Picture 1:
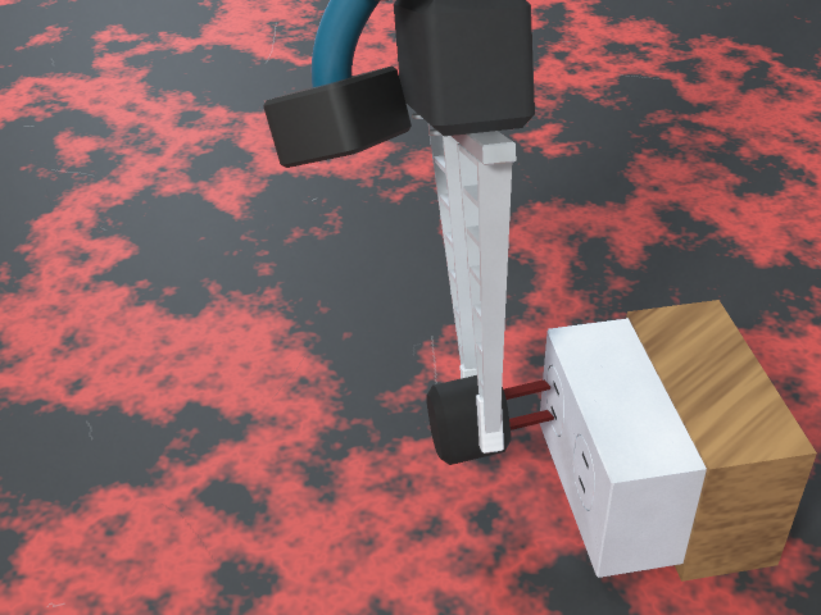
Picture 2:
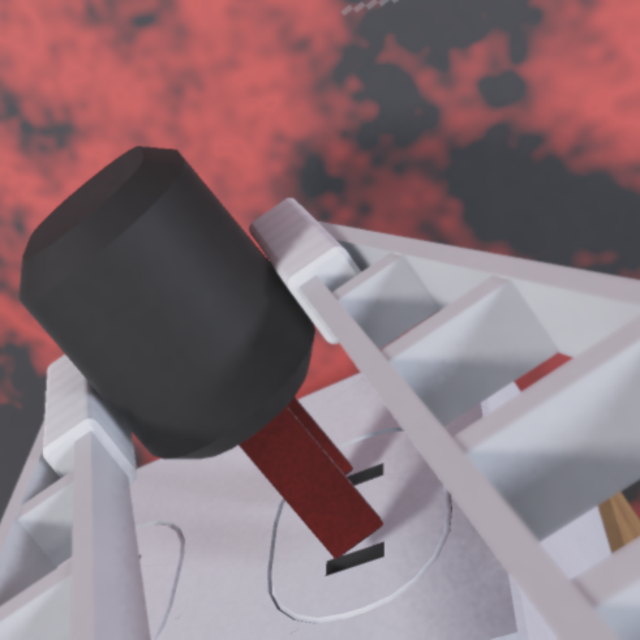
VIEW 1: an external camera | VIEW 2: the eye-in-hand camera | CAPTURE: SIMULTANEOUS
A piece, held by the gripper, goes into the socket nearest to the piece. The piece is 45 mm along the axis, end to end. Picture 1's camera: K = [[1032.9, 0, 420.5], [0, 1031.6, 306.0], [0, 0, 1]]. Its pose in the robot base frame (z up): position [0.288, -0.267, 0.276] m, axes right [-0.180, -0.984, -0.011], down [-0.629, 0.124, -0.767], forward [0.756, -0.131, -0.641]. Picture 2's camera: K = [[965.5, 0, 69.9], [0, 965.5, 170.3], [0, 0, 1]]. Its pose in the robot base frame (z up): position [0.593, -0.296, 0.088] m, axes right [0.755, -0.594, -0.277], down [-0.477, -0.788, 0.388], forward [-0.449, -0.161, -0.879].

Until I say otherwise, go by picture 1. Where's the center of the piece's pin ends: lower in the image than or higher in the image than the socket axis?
higher
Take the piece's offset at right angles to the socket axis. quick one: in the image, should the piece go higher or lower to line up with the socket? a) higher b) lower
b
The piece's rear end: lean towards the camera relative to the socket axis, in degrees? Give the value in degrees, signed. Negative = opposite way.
1
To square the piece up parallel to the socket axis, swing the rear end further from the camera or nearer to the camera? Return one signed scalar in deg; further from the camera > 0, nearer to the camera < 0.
1
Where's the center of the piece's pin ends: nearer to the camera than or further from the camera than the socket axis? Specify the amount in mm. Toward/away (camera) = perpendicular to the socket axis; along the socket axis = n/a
nearer, 0.9 mm
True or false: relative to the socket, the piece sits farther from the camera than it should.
False
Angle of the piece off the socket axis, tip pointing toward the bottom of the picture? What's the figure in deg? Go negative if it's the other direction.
-5
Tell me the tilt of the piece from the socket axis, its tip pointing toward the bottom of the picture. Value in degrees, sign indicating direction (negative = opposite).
-5
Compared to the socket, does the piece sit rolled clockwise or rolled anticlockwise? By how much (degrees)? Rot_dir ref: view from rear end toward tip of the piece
anticlockwise, 20 degrees
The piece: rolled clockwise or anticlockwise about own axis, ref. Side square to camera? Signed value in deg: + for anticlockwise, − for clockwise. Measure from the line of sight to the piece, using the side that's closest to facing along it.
-28
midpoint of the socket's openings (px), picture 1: [555, 400]
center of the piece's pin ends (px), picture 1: [549, 399]
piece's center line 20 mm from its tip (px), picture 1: [499, 411]
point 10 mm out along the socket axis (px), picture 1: [529, 404]
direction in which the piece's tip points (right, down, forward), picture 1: [0.96, -0.21, 0.16]
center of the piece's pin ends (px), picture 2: [345, 510]
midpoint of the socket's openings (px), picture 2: [355, 516]
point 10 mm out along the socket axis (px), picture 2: [306, 450]
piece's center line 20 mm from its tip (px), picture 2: [231, 375]
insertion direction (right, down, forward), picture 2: [0.59, 0.79, 0.16]
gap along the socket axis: 2.1 mm
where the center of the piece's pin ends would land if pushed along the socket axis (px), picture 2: [355, 524]
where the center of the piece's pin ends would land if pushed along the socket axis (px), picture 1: [555, 398]
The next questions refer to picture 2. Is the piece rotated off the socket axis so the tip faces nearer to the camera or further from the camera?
nearer
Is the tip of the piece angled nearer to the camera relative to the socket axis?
yes
